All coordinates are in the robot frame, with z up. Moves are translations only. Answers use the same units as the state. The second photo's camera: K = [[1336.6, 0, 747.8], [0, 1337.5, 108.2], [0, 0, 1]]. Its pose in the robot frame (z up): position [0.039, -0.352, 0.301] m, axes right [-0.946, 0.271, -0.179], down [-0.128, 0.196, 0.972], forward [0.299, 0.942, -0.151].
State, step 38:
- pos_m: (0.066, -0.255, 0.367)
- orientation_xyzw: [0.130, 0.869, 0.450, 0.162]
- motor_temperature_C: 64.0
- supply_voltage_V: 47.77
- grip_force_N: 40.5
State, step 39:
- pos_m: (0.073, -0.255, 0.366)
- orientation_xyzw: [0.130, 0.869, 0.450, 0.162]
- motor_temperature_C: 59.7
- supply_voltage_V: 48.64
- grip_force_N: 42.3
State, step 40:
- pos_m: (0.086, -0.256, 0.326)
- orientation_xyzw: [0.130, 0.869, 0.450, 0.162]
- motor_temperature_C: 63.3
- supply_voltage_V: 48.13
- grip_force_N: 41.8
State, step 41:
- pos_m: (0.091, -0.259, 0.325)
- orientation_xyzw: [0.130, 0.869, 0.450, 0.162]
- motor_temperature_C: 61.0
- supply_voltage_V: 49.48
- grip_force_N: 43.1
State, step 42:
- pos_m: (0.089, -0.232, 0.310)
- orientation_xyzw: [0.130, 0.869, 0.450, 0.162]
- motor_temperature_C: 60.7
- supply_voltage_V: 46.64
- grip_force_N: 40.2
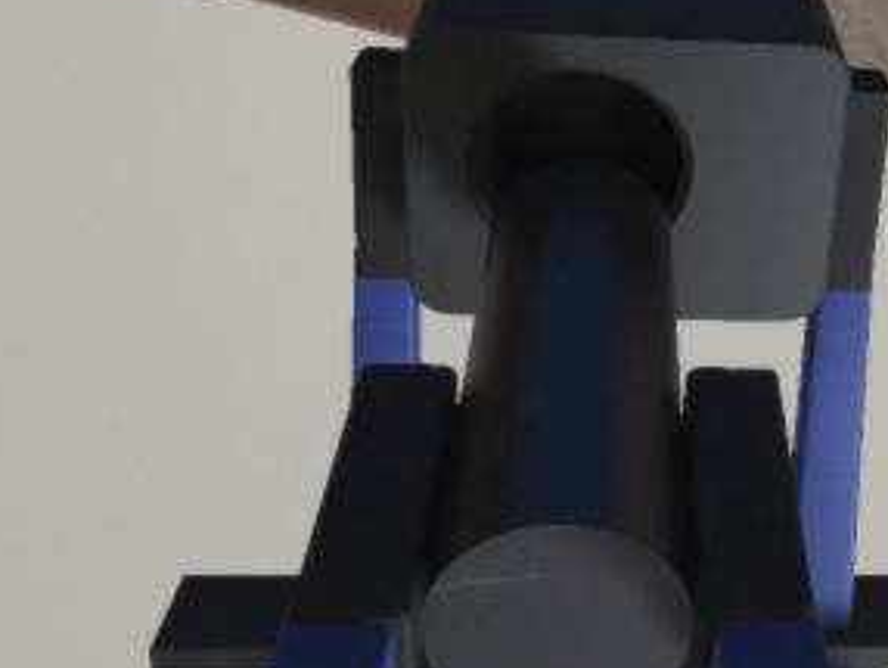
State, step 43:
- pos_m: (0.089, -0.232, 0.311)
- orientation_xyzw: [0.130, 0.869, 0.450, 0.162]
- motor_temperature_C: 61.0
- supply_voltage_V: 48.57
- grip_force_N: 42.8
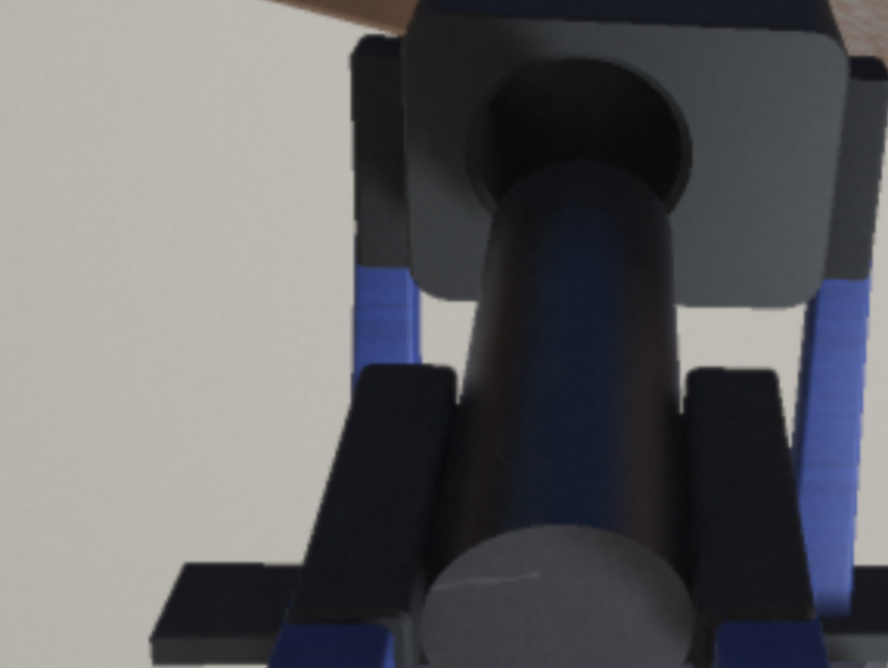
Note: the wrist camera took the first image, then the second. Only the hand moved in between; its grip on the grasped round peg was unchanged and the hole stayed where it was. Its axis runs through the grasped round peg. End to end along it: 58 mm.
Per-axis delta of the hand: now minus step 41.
(-0.002, 0.027, -0.014)

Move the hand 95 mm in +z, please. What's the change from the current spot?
(0.000, 0.000, 0.095)

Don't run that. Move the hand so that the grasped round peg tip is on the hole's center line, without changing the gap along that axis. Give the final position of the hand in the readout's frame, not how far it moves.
(0.089, -0.236, 0.306)
